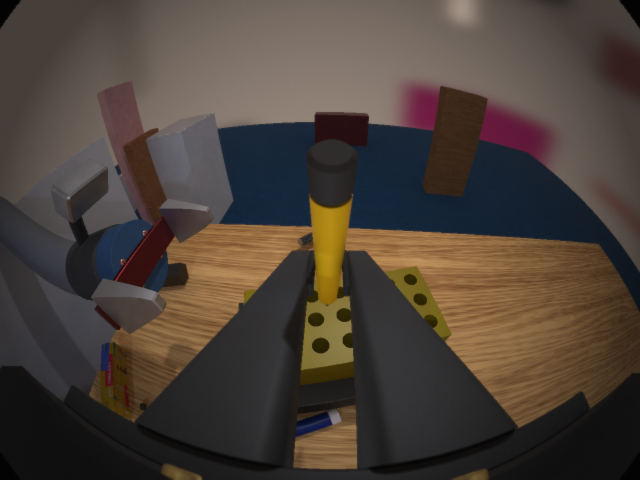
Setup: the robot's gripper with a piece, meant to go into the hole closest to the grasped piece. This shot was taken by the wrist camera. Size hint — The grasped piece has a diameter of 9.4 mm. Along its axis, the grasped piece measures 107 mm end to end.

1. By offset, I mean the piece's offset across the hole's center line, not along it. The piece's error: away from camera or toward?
Toward the camera.
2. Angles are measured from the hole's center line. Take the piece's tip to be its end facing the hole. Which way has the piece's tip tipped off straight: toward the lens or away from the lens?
Away from the lens, by 18°.
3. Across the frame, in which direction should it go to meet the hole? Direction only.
left
